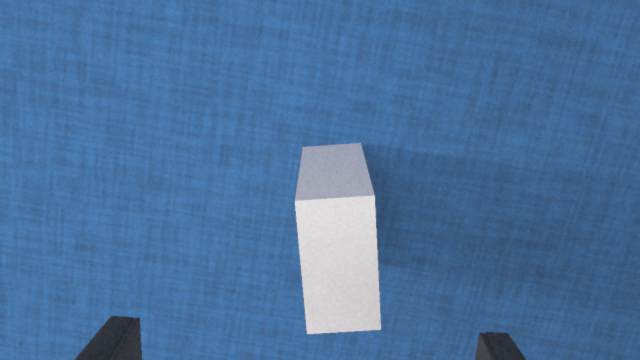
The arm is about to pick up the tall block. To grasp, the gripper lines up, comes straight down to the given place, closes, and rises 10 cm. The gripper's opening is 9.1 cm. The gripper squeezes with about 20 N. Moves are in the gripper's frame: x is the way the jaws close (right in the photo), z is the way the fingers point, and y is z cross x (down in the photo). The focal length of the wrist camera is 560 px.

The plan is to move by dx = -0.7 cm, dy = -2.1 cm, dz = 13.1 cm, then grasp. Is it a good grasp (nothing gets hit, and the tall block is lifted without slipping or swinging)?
No
